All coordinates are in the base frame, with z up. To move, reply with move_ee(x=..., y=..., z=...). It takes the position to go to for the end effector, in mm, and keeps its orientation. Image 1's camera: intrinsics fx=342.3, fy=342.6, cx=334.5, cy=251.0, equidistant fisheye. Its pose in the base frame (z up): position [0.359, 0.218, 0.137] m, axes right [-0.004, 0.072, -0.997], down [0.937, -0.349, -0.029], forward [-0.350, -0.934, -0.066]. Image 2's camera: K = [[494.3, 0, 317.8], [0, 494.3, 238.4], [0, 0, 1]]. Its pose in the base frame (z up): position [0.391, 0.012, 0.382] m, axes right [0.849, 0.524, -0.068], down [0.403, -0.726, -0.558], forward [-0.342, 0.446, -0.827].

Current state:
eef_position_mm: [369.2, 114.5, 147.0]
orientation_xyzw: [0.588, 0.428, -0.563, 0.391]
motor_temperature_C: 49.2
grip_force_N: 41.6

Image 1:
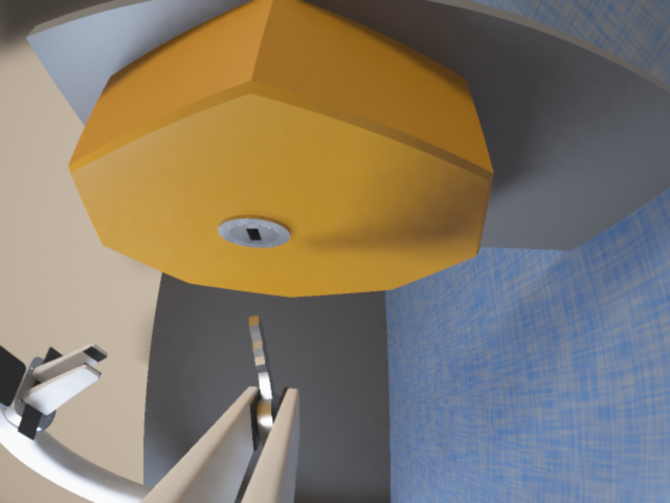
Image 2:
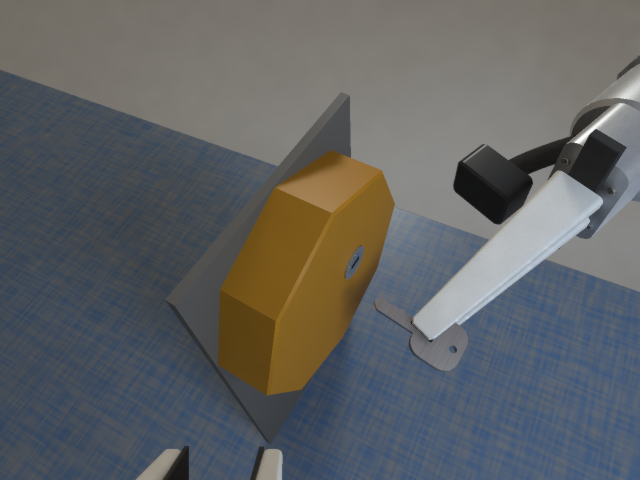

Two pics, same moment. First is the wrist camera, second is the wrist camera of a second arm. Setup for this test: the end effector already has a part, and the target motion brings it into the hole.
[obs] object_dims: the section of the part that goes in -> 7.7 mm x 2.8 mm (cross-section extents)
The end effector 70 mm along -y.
move_ee(x=369.2, y=44.5, z=147.0)

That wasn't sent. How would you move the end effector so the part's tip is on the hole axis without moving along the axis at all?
move_ee(x=369.2, y=129.3, z=146.4)
